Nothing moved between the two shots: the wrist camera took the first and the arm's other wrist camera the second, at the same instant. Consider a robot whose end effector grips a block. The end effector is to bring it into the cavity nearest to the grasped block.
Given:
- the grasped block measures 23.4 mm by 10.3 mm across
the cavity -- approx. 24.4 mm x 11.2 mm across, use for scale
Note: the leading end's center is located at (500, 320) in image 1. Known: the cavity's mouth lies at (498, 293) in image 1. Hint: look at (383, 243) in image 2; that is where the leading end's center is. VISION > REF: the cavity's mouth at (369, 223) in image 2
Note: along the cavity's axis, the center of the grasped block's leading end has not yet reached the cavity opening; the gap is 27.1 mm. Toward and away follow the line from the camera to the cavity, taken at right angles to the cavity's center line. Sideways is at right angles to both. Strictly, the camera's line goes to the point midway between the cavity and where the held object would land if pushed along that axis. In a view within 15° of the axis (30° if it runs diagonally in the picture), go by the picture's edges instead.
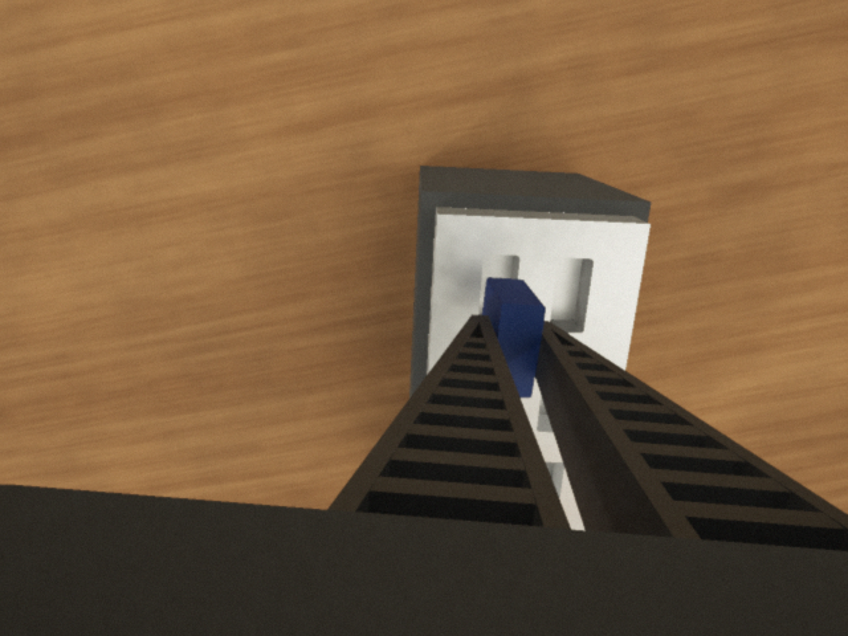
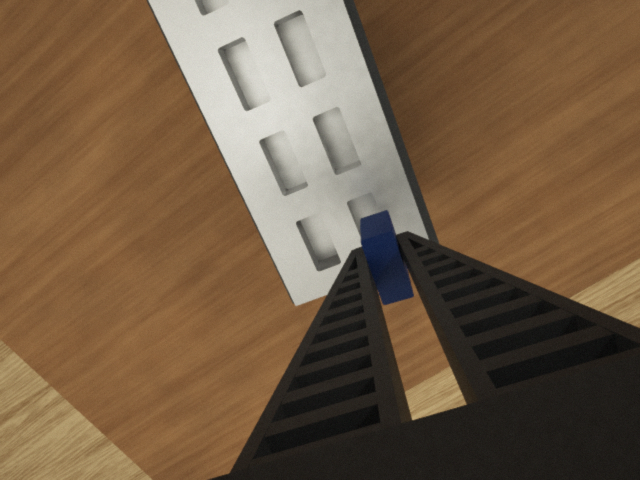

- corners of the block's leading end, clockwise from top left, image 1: (486, 276), (525, 279), (512, 361), (475, 359)
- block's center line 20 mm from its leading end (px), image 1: (515, 348)
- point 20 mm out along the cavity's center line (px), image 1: (507, 313)
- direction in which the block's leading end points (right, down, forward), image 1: [-0.06, -0.33, 0.94]
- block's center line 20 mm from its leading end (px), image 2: (387, 266)
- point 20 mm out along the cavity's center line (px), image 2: (373, 239)
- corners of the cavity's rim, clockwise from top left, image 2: (345, 201), (372, 191), (392, 244), (367, 253)
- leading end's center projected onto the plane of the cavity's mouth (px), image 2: (377, 221)
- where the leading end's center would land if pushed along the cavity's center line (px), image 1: (488, 291)
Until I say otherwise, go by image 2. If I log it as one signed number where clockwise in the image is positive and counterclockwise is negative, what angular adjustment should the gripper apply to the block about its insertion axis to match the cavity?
-2°
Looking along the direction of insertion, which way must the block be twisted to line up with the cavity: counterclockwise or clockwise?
counterclockwise
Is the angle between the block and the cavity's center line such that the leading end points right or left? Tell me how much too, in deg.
right, 3 deg
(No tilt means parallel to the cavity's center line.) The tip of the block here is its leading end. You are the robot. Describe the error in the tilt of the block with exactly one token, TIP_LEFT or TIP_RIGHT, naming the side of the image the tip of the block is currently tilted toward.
TIP_RIGHT
